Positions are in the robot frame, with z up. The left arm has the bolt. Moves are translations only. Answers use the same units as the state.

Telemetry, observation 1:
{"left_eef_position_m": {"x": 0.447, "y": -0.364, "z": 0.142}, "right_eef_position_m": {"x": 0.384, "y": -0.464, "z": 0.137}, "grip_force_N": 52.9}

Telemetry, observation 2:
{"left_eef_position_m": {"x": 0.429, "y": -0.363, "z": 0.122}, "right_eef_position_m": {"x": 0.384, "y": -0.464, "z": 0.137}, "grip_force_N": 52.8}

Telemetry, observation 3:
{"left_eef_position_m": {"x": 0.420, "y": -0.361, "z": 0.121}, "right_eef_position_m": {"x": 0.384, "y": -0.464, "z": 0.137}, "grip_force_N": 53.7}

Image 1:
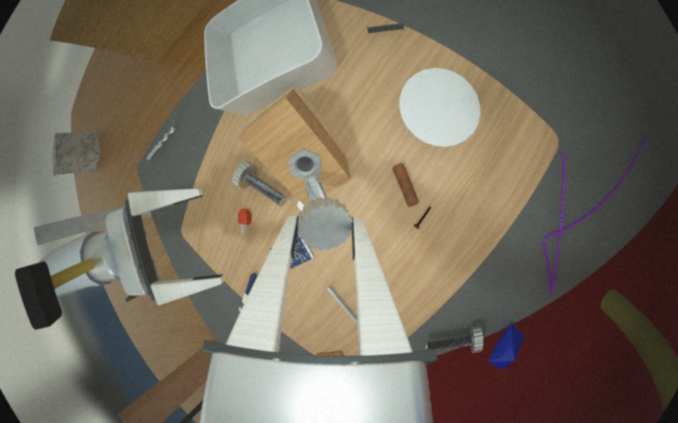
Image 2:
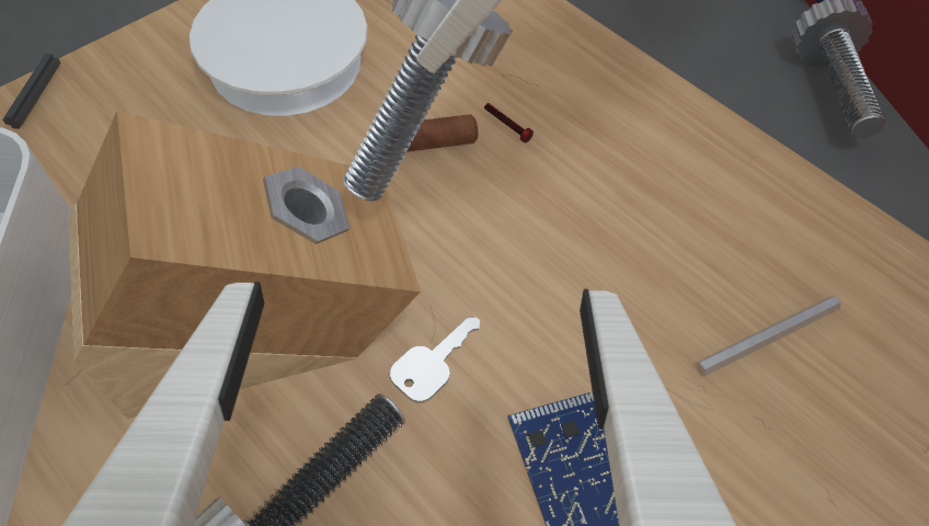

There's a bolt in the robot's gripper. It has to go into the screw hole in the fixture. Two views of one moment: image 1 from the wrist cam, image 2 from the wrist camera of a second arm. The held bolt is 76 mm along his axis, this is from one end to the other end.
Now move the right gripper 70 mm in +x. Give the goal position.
{"x": 0.454, "y": -0.464, "z": 0.137}
